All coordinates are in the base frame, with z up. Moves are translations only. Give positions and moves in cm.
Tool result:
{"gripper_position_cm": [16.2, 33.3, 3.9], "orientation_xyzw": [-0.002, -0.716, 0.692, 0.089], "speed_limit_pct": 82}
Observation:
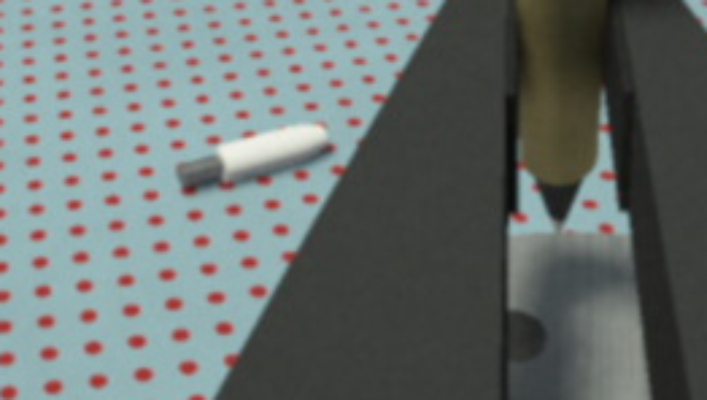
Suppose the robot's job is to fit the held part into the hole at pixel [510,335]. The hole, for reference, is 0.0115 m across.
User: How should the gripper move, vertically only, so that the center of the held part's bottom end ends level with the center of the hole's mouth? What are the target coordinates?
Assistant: [16.2, 33.3, 2.7]

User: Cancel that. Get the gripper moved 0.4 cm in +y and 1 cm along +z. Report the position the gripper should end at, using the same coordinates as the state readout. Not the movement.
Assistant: [16.2, 33.7, 4.9]
